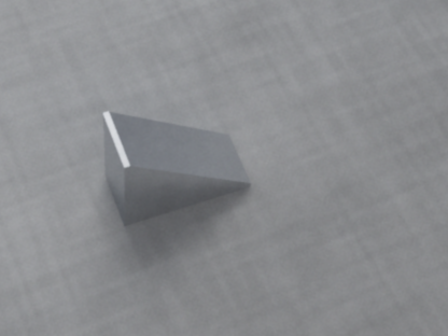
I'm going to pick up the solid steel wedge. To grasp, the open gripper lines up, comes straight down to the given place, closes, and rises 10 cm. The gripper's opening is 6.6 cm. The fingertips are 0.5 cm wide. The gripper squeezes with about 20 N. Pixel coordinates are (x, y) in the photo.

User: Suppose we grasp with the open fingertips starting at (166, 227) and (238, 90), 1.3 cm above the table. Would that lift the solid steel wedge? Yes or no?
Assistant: No
